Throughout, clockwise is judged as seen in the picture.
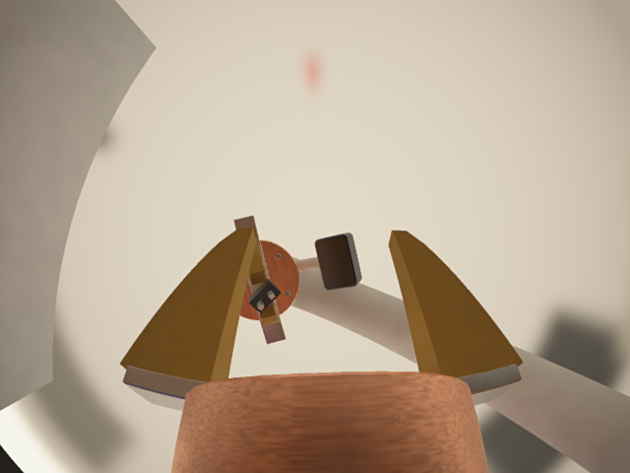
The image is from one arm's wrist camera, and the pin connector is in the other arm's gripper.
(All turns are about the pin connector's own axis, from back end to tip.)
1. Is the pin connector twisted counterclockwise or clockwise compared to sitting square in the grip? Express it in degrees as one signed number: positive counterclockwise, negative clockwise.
31
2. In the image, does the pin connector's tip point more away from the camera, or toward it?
toward
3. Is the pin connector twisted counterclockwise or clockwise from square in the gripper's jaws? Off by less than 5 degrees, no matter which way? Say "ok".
counterclockwise
